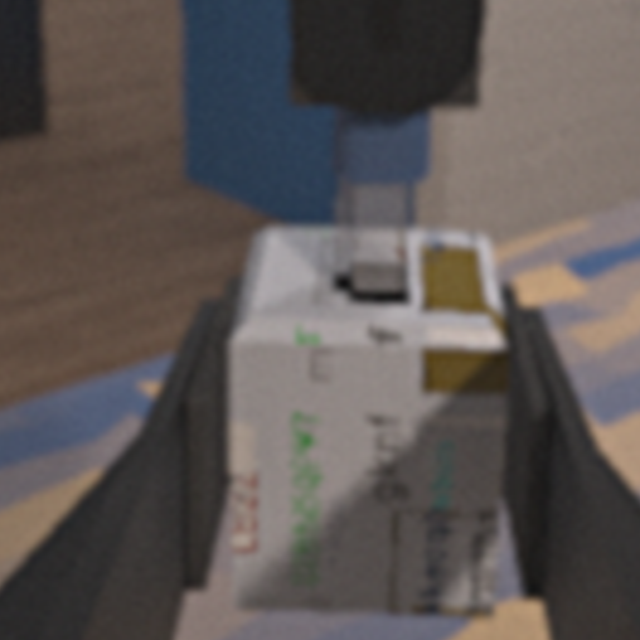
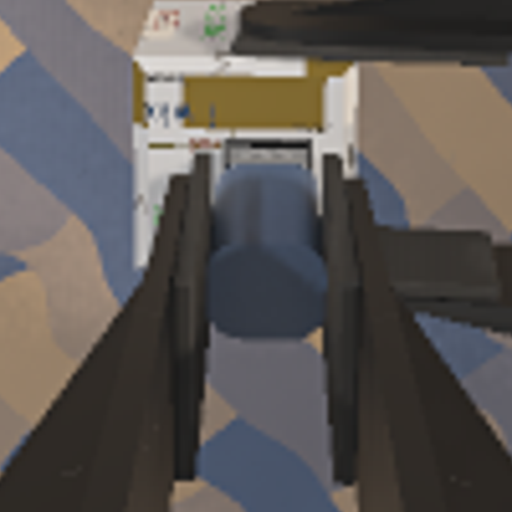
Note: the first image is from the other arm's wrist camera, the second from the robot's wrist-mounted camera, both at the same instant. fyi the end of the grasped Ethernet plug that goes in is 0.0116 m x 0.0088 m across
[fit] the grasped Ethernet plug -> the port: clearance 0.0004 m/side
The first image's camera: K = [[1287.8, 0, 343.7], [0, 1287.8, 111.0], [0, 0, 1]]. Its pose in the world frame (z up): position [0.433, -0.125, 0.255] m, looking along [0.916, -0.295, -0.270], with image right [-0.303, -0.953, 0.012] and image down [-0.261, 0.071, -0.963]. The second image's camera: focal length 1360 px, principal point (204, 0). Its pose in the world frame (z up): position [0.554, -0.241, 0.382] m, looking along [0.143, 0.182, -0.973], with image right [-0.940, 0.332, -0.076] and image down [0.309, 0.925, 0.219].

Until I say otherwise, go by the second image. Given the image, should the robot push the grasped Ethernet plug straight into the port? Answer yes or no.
Yes. It's lined up and straight, so slide it straight in.
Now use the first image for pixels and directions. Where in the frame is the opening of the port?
(378, 282)
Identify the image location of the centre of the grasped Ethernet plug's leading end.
(379, 273)
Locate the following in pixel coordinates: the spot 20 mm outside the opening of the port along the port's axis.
(382, 139)
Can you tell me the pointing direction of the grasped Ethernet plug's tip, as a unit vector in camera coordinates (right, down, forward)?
[-0.02, 0.95, 0.30]
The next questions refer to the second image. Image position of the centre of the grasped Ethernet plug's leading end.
(267, 167)
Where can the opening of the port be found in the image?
(267, 164)
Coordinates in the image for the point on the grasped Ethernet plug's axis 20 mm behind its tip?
(266, 217)
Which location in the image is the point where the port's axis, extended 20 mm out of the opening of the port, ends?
(266, 213)
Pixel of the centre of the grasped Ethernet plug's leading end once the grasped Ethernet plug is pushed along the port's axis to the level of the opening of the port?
(267, 164)
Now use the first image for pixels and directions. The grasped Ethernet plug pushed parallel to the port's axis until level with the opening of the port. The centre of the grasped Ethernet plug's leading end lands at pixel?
(378, 282)
